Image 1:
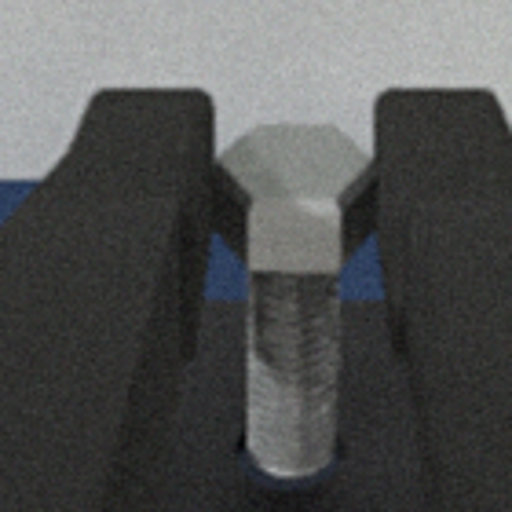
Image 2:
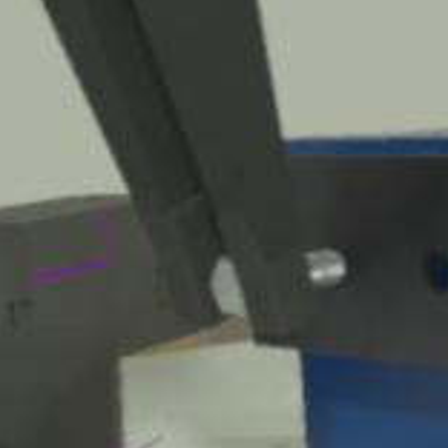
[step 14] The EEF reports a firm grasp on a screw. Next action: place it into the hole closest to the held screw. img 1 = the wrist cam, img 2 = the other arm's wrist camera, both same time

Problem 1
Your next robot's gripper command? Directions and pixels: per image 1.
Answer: It's lined up and straight, so guide it straight in.
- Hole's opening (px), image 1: (288, 449)
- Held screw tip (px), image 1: (292, 447)
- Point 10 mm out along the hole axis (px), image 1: (288, 334)
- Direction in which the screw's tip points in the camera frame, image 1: [-0.01, 0.89, 0.45]
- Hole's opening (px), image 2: (334, 266)
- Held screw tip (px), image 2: (333, 266)
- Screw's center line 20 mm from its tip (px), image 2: (245, 283)
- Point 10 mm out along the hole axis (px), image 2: (292, 274)
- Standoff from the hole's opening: 0 mm
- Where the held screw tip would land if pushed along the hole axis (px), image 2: (333, 266)
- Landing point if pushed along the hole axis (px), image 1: (292, 449)
